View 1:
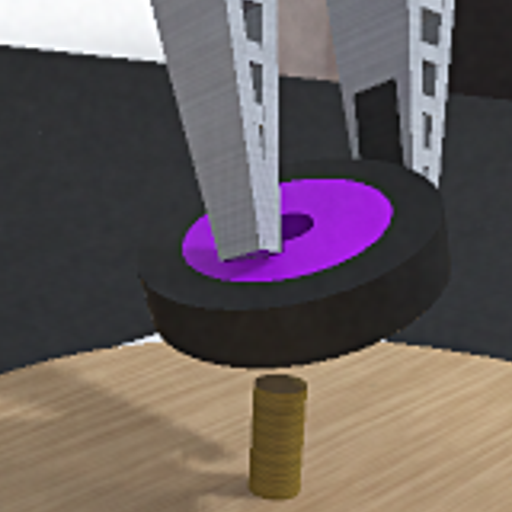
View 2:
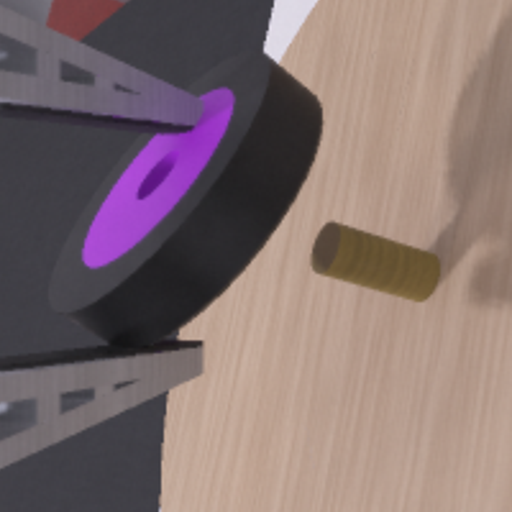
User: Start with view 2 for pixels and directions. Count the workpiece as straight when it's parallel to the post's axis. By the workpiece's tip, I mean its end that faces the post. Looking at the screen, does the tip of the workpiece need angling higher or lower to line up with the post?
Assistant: Higher

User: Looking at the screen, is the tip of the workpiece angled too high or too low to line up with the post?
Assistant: Too low

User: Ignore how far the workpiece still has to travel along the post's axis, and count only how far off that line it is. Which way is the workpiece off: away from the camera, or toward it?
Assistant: away

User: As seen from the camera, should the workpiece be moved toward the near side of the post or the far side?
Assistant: near
